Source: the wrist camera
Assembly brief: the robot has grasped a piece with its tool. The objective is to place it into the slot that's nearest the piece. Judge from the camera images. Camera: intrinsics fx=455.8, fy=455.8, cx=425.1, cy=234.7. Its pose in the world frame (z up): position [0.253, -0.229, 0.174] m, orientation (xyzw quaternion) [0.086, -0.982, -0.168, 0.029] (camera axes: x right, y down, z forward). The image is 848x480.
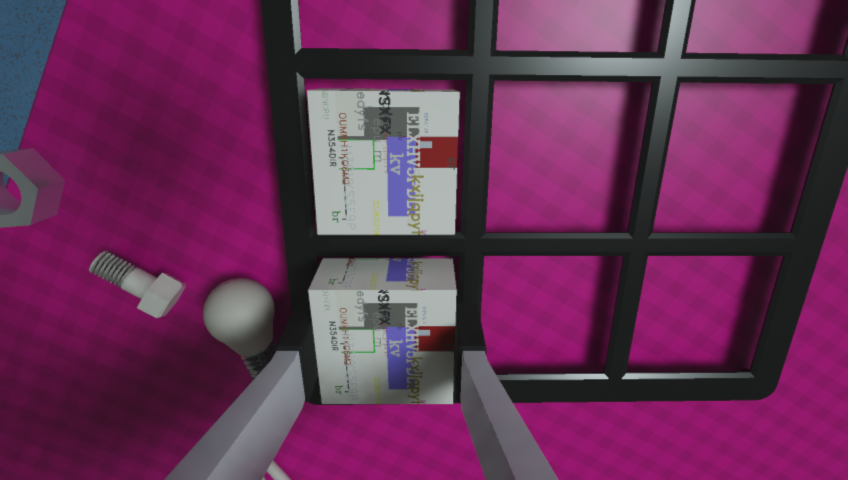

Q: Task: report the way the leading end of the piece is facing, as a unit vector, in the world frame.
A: [-0.01, -0.08, -1.00]
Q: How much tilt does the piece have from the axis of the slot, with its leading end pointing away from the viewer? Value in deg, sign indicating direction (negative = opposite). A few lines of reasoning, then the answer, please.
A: If it were straight, the piece would be seen about 29° from end-on
It's seen about 34° from end-on
Its back end leans 34 - 29 = 5° away from the viewer, so its leading end points toward the viewer
Answer: -5
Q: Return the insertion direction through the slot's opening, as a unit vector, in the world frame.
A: [0.00, 0.00, -1.00]
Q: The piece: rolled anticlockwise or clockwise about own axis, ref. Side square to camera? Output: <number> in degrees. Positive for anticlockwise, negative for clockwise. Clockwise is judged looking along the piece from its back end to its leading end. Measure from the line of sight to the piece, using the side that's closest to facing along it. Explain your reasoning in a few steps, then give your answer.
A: Across its leading end, its midline runs from (328, 313) to (451, 313)
Square to the camera, that would run from (328, 305) to (450, 320)
So it's rolled about 8° anticlockwise
Answer: 8
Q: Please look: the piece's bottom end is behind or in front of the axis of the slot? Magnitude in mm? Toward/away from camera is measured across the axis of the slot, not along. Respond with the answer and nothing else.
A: In front, 5.1 mm
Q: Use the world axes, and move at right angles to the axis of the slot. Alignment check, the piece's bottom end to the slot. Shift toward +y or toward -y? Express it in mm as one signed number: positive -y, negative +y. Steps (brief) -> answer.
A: Move to the right ≈ 0.2 mm, along [-1.00, -0.07, 0.00]
Move away from the viewer ≈ 5.1 mm, along [-0.07, 1.00, 0.00]
y: 0.2 × -0.07 + 5.1 × 1.0 = 5.1 mm
Answer: -5.1
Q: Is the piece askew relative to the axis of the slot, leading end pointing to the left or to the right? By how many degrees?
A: Right, 1 degree
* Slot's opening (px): (389, 320)
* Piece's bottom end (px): (389, 313)
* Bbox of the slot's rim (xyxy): [316, 256, 459, 377]
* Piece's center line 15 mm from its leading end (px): (386, 336)
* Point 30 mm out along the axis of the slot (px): (385, 365)
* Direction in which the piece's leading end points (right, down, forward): [0.00, -0.40, 0.92]
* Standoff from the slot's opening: 3.6 mm
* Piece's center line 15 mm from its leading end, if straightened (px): (387, 333)
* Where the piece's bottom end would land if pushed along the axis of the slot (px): (390, 308)
